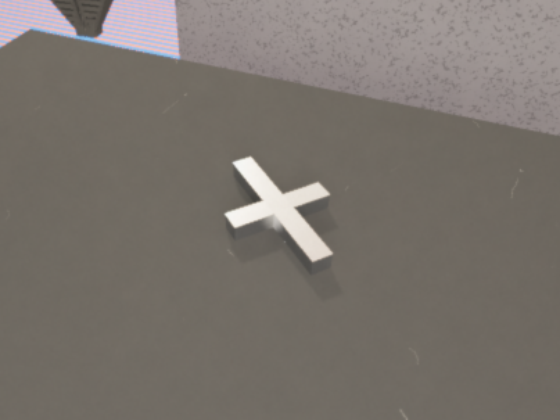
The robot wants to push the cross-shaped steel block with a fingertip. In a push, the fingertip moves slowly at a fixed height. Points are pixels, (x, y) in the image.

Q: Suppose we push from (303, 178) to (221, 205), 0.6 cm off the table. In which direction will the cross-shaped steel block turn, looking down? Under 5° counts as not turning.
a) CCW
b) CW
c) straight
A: a
